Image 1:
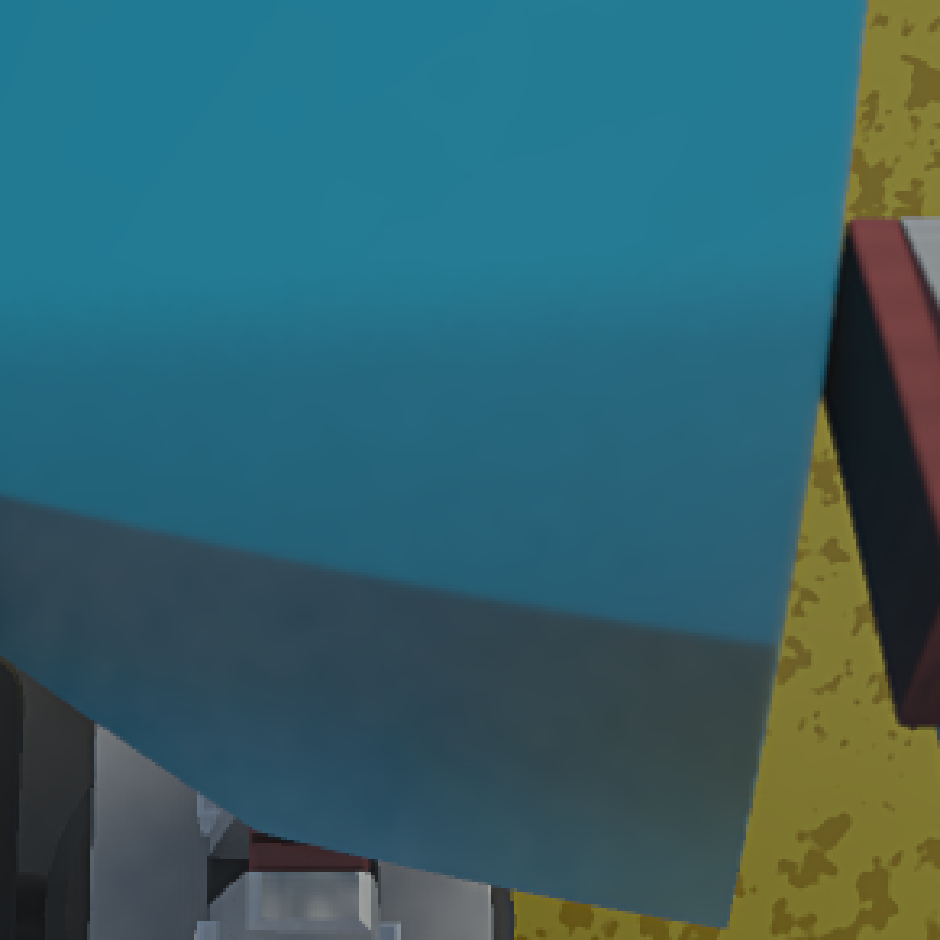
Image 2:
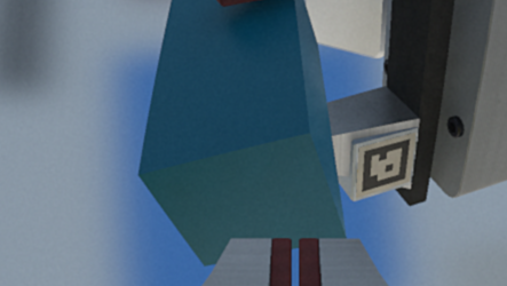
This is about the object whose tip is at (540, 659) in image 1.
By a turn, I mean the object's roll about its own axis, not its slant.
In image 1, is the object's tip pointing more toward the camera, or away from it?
away
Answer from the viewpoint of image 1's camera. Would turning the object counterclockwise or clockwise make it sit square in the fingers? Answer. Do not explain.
counterclockwise
